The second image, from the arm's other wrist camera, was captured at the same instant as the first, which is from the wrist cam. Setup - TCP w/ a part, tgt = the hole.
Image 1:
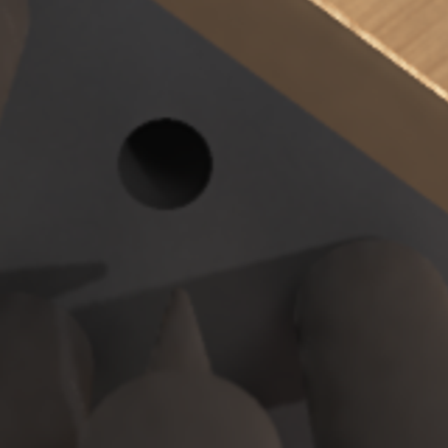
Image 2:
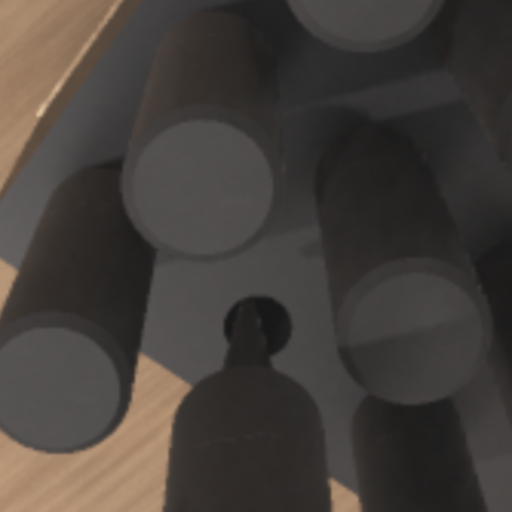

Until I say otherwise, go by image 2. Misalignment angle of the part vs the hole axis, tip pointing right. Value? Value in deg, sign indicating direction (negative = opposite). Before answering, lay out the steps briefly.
Tip at [247, 303]
30 mm back along its center line: [247, 427]
If it were straight, that would be at [247, 427]
The difference has a component of 0.0 px left
At about 11.72 px/mm, that's 0.0 / 11.72 = 0.0 mm
Its back end leans asin(0.0 / 30) = 0° that way
=> 0
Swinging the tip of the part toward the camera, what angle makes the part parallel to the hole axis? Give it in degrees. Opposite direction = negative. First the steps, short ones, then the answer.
If it were straight, the part would be seen about 21° from end-on
It's seen about 21° from end-on
Its back end leans 21 - 21 = 0°
=> 0
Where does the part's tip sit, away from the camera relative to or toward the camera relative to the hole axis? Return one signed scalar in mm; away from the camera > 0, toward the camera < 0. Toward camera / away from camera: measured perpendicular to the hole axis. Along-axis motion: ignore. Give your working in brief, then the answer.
Image 2: tip at [247, 303], hole at [257, 327]
Image 1: tip at [179, 297], hole at [165, 164]
Let g be the gap along the axis, d the offset away from image 2's camera, and s the offset to the right in image 2
s ≈ -1.1 mm
In image 2 it looks -2.5 mm out along the axis: 0.37 g + 0.93 d + 0.01 s = -2.5
In image 1 it looks 10.2 mm out along the axis: 0.27 g - 0.96 d + 0.03 s = 10.2
Solving: g = 11.8 mm, d = -7.4 mm
=> -7.4
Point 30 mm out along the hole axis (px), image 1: [162, 285]
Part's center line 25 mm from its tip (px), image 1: [179, 424]
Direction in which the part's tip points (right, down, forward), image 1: [0.00, -0.36, 0.93]
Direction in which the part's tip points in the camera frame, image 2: [0.00, -0.37, 0.93]
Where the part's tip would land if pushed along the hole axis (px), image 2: [247, 266]
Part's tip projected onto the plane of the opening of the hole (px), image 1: [179, 250]
